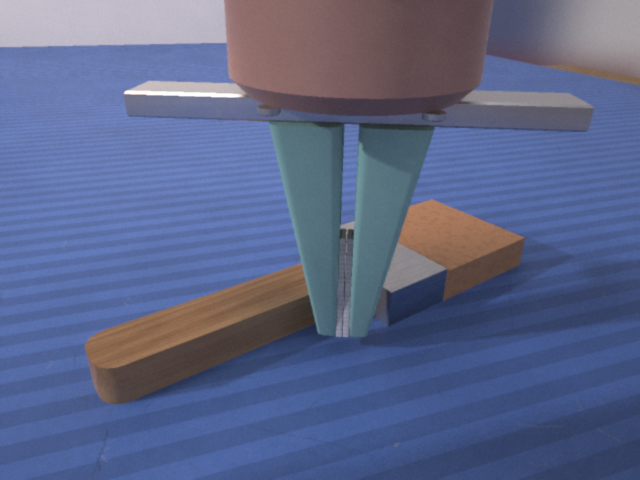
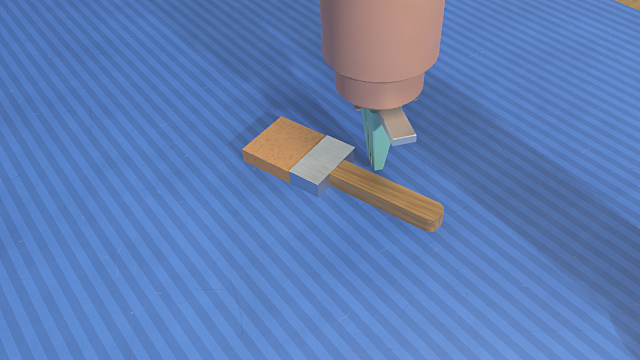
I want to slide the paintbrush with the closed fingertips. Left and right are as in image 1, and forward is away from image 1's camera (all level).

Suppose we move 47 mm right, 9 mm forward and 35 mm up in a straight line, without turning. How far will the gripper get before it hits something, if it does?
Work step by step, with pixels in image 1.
Path of the gripper's tip: [342, 330] to [511, 214]
Height above the table: 6 mm to 41 mm
Nothing is in the way.
Answer: All the way
